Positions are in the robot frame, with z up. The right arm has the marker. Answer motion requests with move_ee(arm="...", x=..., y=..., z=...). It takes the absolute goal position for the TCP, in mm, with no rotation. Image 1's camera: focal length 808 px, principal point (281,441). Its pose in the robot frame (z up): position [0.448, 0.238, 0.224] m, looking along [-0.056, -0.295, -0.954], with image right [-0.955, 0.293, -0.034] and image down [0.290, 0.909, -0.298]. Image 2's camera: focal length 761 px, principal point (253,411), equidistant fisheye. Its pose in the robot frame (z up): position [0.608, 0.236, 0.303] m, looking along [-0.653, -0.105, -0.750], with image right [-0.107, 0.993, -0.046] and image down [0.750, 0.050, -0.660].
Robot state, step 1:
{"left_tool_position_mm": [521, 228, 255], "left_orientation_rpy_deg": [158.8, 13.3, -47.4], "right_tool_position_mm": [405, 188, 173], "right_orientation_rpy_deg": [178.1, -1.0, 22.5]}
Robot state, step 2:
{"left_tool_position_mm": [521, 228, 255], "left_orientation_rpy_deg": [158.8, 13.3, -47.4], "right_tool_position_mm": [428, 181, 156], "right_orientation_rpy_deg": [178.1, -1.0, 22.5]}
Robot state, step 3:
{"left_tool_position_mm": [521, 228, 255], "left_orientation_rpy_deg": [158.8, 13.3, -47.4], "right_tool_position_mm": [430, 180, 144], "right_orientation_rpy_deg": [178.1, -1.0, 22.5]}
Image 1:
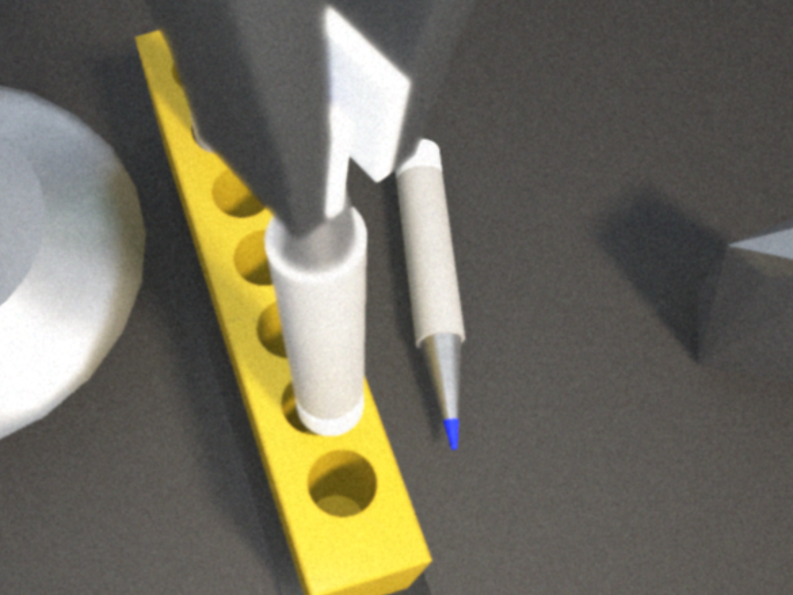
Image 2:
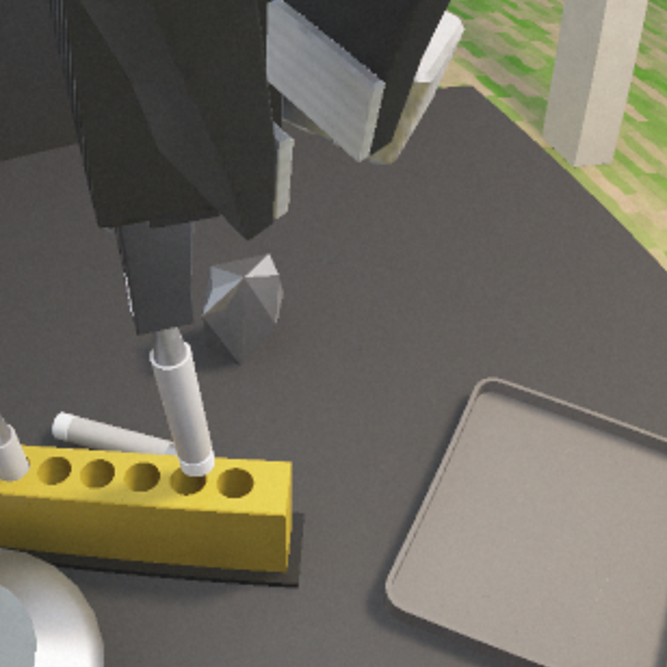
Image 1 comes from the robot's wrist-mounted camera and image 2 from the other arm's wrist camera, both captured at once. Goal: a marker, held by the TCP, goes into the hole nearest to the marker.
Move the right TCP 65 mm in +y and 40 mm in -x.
move_ee(arm="right", x=390, y=245, z=144)
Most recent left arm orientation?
[158.8, 13.3, -47.4]
